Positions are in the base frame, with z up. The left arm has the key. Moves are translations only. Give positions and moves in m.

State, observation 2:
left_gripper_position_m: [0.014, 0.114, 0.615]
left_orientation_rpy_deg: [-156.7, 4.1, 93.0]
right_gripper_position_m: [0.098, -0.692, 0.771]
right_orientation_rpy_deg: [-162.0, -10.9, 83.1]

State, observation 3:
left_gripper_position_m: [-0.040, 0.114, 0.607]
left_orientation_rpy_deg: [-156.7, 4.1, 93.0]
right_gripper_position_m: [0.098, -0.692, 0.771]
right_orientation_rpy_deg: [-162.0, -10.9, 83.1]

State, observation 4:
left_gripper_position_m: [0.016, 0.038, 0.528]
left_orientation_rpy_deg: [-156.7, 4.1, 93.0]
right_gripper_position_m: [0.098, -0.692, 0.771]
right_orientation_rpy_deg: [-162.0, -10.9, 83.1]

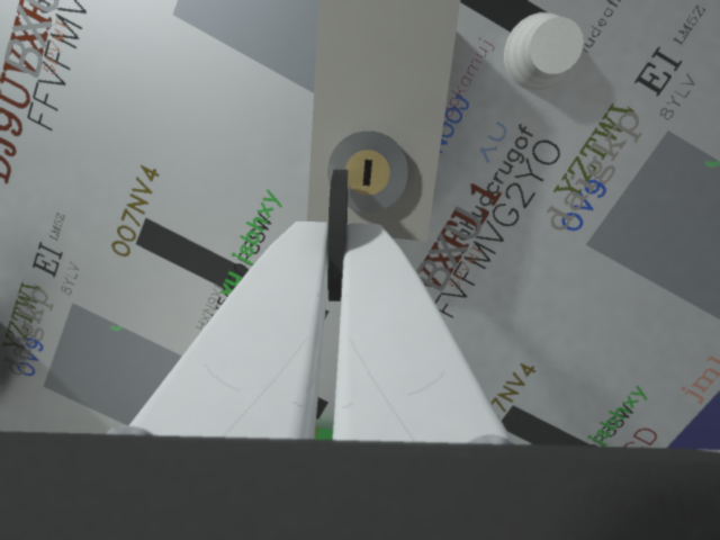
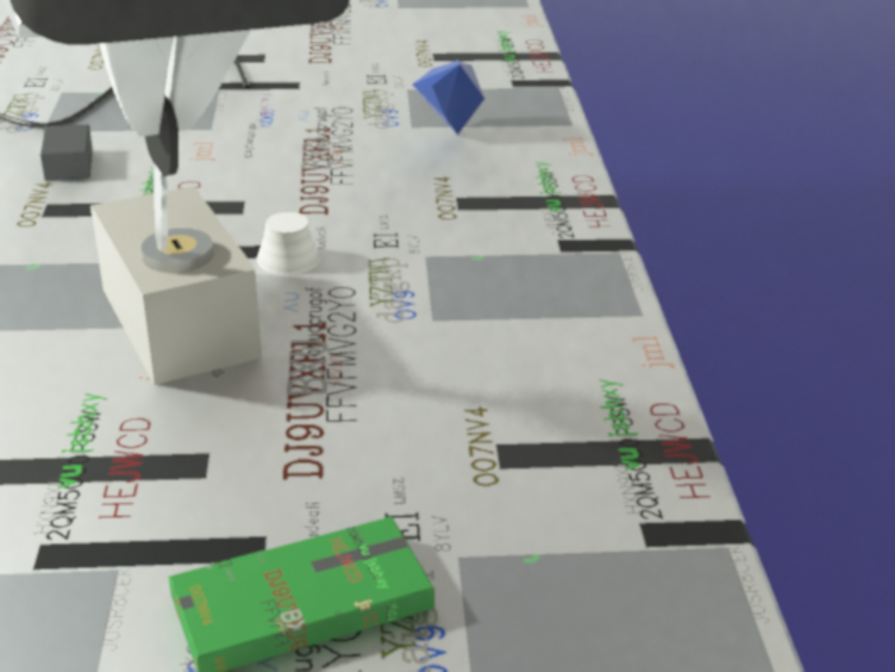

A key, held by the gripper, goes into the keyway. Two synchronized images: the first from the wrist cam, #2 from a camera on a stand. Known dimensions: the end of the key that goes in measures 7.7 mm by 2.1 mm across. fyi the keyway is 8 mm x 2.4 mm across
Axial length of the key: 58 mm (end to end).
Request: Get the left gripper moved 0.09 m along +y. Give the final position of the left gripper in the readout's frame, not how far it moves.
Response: [0.016, 0.128, 0.528]
